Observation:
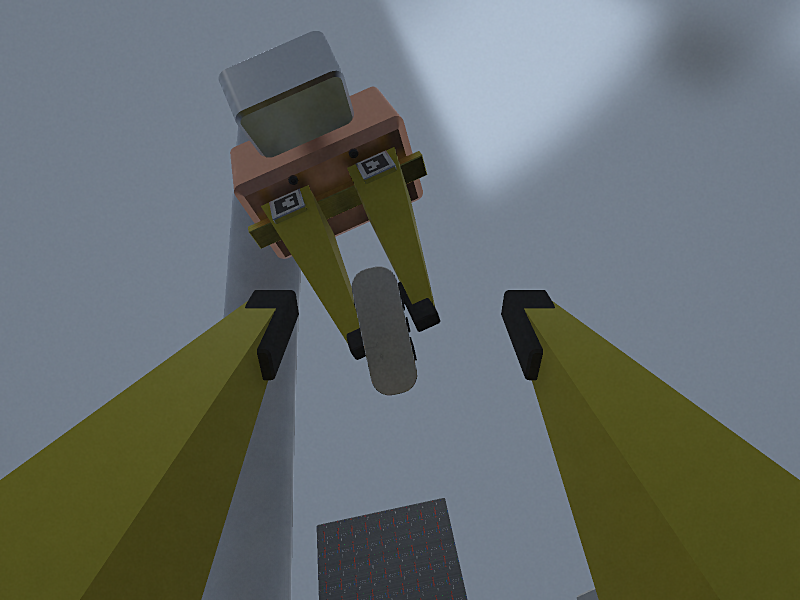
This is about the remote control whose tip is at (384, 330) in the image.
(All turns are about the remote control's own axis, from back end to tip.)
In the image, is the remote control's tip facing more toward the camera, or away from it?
toward
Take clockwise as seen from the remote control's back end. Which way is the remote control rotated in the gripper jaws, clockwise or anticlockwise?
anticlockwise
